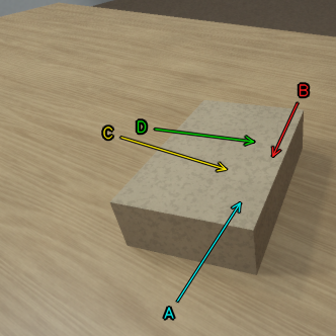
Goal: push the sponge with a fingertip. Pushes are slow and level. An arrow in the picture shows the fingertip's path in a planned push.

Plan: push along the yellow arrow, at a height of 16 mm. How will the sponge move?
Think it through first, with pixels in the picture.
The push goes from [121, 137] to [225, 169].
In the picture, it goes mostly right.
The center of mass is at [225, 170].
The push's line passes through the center of mass.
Pushing right, through the center of mass, slides it with almost no turn.
Answer: It slides along with almost no turn.
